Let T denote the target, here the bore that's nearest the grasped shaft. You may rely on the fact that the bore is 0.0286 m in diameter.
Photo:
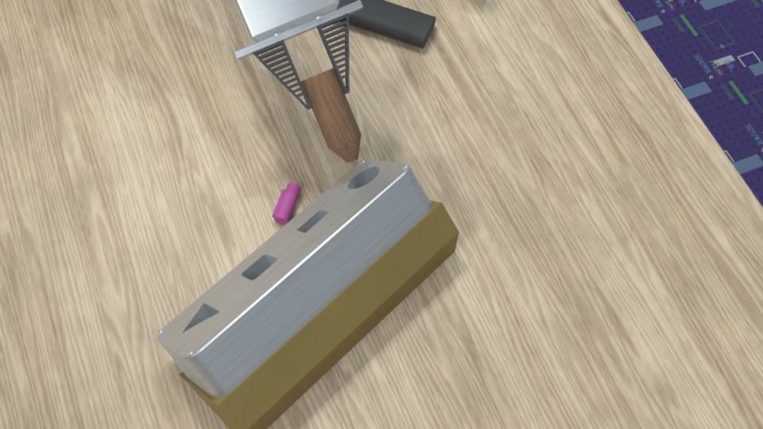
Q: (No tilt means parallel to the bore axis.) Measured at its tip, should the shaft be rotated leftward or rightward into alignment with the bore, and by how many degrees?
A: Rightward, 9°
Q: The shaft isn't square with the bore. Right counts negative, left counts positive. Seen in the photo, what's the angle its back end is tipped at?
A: -9°
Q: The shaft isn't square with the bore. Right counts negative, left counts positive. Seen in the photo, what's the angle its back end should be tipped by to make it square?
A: 9°
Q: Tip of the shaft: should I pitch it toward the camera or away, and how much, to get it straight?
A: Away, 14°
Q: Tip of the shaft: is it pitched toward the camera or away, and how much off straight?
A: Toward, 14°
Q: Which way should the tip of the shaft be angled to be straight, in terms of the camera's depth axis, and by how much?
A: Away from the camera, 14°
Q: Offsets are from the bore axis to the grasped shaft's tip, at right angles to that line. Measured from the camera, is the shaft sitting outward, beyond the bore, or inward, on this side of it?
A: Outward
